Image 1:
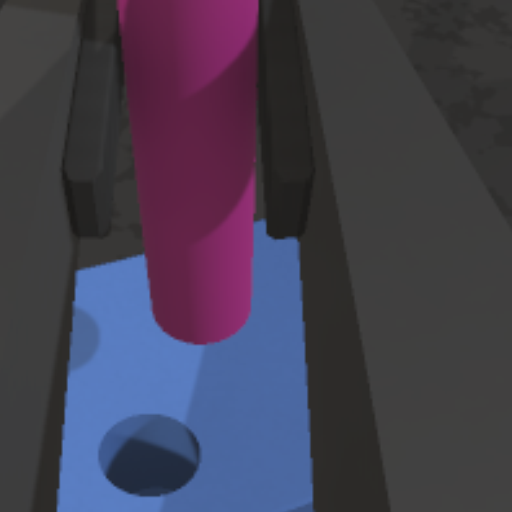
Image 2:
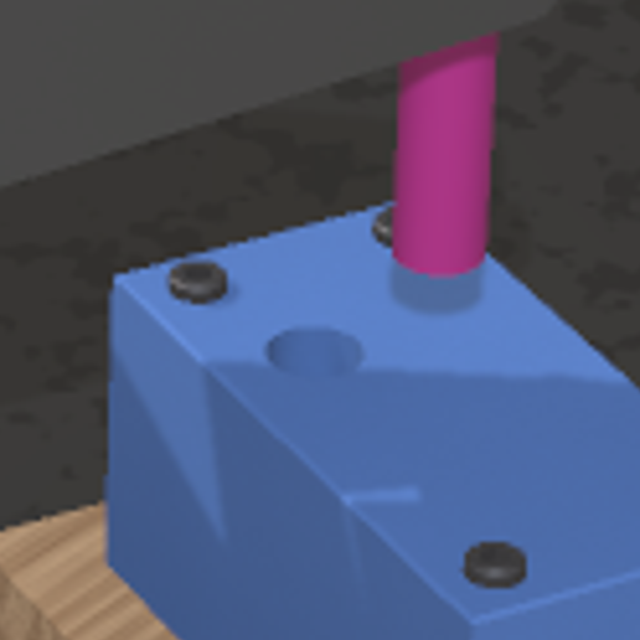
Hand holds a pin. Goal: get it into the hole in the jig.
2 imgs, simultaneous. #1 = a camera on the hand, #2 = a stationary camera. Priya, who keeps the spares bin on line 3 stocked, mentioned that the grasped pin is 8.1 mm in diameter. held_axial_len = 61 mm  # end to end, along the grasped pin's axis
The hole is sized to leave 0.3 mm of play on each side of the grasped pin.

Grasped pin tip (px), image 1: (201, 304)
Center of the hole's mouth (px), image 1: (149, 454)
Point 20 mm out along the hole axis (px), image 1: (139, 358)
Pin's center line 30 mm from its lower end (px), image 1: (190, 51)
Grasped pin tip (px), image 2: (438, 252)
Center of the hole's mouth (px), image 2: (314, 352)
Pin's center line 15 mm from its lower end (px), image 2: (446, 97)
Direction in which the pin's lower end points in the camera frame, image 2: [-0.01, 0.86, 0.52]
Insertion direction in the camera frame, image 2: [-0.01, 0.84, 0.54]
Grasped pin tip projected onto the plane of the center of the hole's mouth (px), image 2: (432, 372)
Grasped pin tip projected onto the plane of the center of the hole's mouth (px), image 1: (200, 366)
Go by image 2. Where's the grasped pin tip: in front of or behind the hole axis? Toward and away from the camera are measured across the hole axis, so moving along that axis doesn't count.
In front
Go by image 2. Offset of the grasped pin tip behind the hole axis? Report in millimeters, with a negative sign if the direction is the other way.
-2
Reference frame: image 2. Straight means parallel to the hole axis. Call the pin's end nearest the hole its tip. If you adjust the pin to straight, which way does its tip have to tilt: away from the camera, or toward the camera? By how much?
Away from the camera, 2 degrees
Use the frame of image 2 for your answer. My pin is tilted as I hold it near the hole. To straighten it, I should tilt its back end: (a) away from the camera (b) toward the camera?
b
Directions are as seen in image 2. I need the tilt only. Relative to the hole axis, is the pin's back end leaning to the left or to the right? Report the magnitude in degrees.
0 degrees
